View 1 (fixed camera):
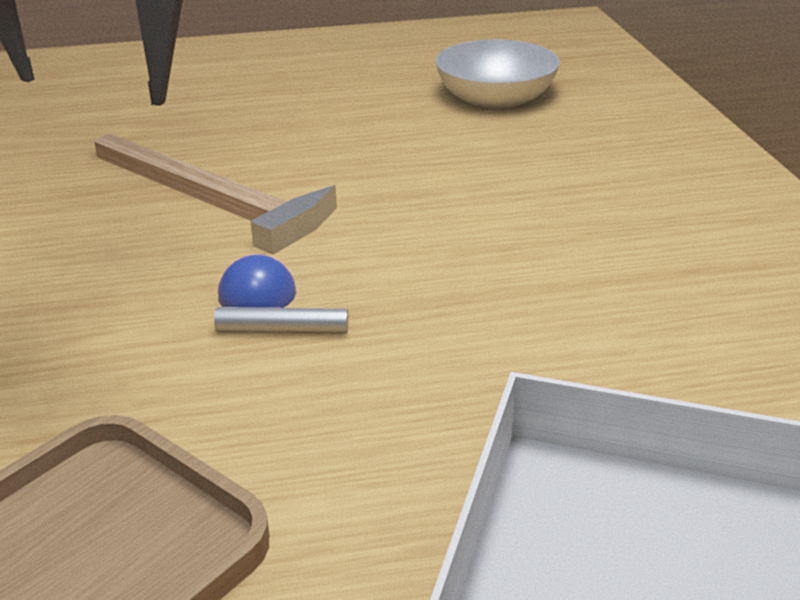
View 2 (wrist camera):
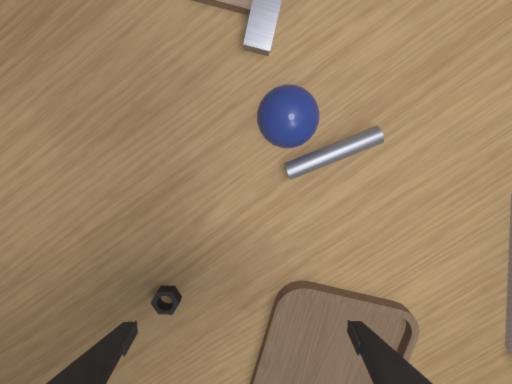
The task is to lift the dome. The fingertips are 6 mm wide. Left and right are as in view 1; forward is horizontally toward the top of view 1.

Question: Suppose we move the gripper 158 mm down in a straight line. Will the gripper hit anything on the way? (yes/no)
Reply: no
